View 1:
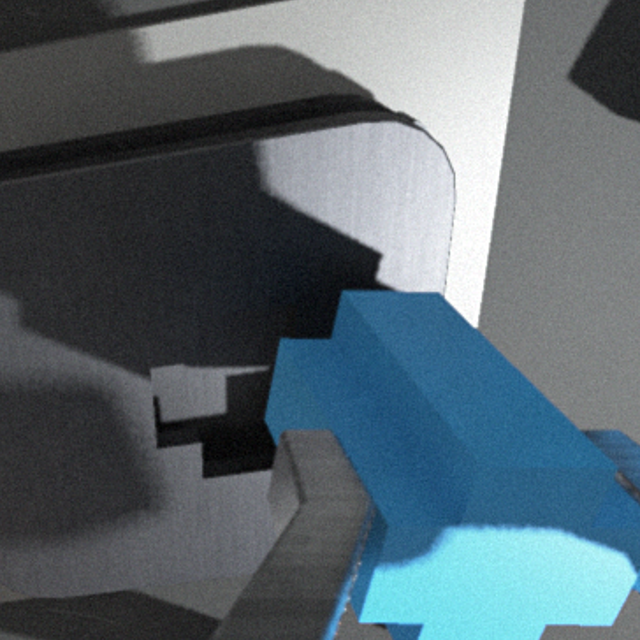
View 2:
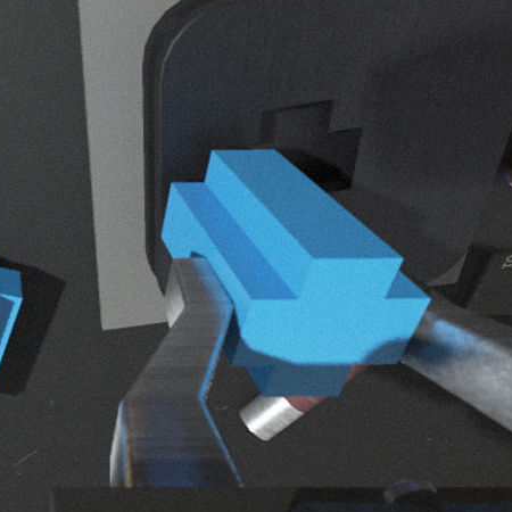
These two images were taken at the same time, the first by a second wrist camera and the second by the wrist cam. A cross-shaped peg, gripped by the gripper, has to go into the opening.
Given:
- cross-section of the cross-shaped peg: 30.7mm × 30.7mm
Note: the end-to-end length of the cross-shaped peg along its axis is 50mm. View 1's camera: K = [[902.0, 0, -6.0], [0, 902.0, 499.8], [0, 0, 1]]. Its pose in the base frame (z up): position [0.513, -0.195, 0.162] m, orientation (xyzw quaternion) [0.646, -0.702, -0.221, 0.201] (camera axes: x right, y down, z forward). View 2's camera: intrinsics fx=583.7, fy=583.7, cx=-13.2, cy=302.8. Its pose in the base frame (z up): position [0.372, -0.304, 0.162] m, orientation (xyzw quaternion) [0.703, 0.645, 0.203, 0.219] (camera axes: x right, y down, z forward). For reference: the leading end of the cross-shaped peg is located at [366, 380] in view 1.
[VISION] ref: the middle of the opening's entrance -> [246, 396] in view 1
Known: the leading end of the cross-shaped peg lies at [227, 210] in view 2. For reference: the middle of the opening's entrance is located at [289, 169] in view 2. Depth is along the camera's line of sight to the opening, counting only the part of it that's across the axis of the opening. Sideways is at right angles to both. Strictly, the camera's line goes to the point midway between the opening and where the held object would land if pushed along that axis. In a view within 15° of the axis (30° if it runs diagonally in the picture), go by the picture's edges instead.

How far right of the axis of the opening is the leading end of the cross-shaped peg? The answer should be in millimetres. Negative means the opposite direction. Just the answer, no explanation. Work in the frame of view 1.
17.8
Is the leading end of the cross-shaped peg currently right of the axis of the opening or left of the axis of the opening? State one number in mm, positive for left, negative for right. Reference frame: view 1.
-17.8
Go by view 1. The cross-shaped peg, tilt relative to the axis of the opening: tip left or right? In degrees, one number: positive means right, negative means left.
1
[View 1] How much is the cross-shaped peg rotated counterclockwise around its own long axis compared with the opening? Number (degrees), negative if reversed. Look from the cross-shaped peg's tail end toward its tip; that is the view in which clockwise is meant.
-10
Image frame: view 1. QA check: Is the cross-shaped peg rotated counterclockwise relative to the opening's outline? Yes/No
No
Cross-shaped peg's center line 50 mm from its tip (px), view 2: [327, 333]
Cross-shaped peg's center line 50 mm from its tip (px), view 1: [504, 577]
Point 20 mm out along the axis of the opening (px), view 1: [275, 457]
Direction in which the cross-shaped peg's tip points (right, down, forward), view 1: [0.01, -0.57, 0.82]
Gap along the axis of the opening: 8.1 mm
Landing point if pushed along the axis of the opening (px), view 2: [217, 196]
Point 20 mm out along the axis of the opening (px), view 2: [327, 203]
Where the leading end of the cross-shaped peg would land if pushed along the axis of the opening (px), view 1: [350, 358]
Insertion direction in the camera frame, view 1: [0.00, -0.57, 0.82]
